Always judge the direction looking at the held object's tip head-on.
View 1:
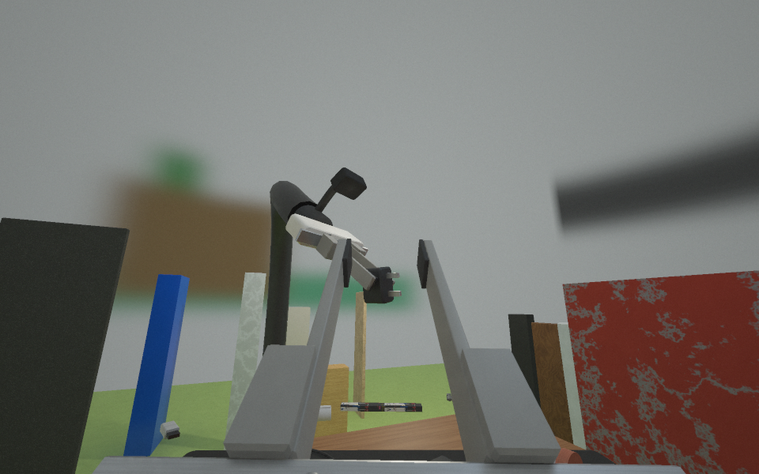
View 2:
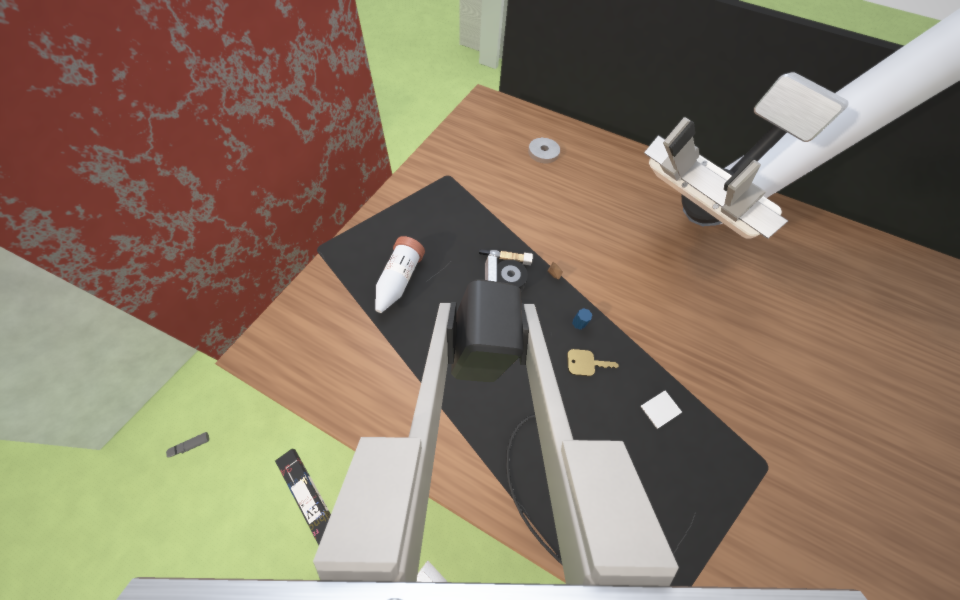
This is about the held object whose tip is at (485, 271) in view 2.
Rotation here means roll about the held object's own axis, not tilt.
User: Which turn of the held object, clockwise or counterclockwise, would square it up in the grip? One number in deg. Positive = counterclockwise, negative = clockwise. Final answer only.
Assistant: -13
